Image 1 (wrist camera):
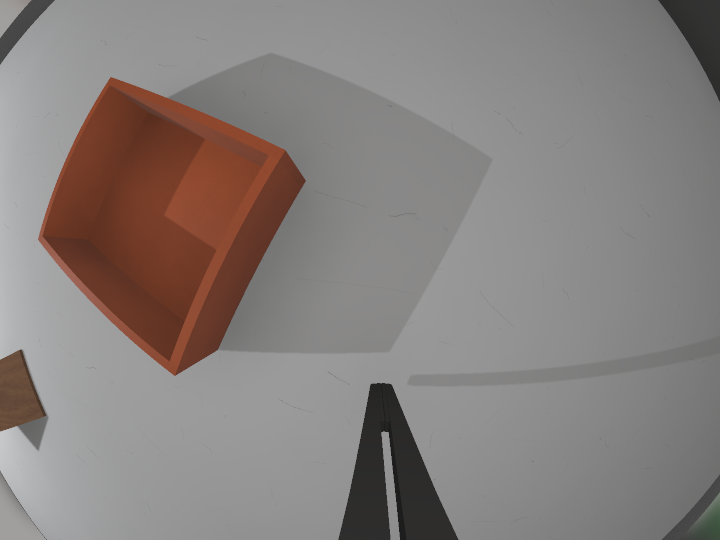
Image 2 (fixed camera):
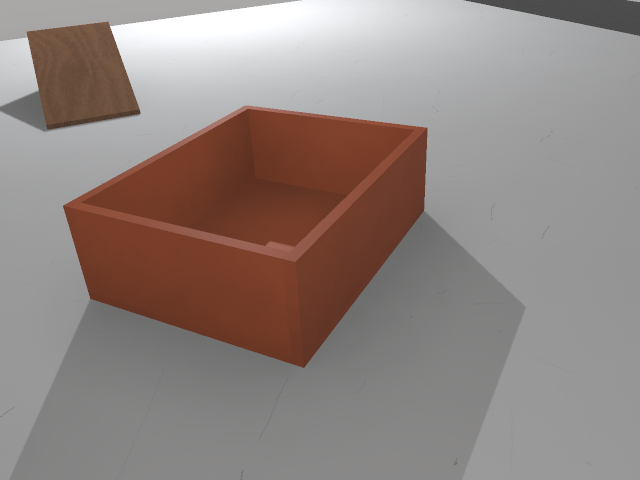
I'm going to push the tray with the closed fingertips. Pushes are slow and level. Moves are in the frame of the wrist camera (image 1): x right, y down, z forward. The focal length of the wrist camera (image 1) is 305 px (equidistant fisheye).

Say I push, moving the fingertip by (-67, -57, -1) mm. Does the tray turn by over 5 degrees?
No
